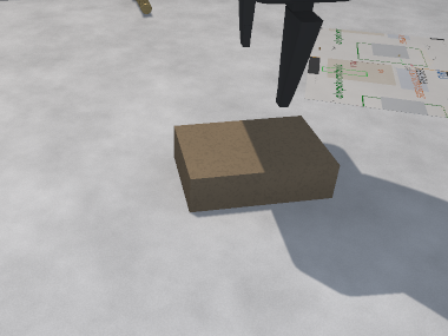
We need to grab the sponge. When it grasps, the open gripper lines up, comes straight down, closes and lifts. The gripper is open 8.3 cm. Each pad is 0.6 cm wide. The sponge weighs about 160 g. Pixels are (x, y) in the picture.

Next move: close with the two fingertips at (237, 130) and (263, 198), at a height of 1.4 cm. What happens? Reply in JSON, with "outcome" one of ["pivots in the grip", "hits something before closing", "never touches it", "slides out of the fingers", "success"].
{"outcome": "success"}
